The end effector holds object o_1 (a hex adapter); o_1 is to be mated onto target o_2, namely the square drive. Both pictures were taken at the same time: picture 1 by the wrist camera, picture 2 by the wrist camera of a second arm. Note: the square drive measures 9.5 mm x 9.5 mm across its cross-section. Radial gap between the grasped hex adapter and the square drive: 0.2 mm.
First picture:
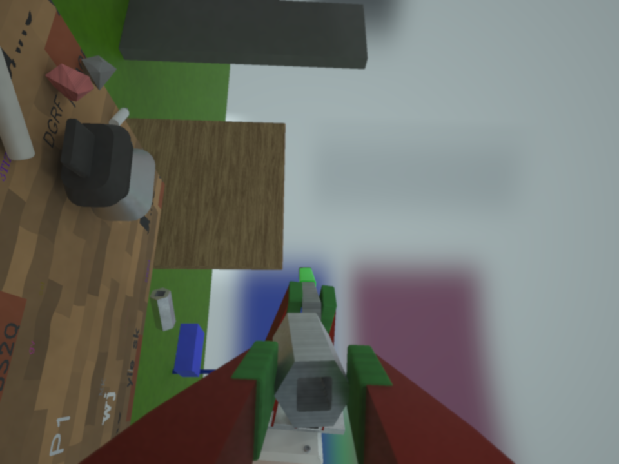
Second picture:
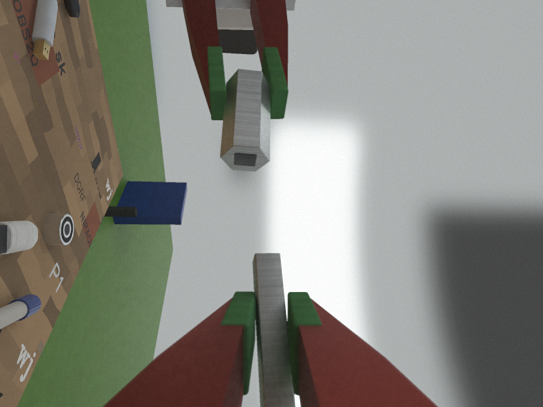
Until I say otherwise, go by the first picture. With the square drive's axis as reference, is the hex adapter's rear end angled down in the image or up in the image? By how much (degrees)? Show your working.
Leading end at (301, 336)
30 mm back along its center line: (309, 370)
If it were straight, that would be at (302, 363)
The difference has a component of 7.9 px down in the image
At about 3.16 px/mm, that's 7.9 / 3.16 = 2.5 mm
Its rear end leans asin(2.5 / 30) = 5° that way, so its leading end points up in the image
Answer: 5 degrees down
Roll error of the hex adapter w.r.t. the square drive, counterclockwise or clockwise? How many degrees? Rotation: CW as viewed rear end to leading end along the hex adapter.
1 degree clockwise
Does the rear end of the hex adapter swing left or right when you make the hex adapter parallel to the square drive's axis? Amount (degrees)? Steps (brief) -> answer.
Leading end at (301, 336)
30 mm back along its center line: (309, 370)
If it were straight, that would be at (302, 363)
The difference has a component of 6.9 px right
At about 3.17 px/mm, that's 6.9 / 3.17 = 2.2 mm
Its rear end leans asin(2.2 / 30) = 4° that way, so its leading end points left
Answer: 4 degrees left
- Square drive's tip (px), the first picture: (311, 311)
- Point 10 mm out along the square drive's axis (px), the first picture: (312, 315)
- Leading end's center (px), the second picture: (245, 159)
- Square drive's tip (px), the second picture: (266, 258)
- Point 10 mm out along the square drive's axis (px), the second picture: (264, 233)
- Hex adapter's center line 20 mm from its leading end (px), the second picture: (246, 124)
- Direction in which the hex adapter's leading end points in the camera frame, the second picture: [0.00, 0.89, -0.45]
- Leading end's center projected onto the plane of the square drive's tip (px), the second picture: (250, 258)
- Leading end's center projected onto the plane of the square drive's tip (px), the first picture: (300, 311)
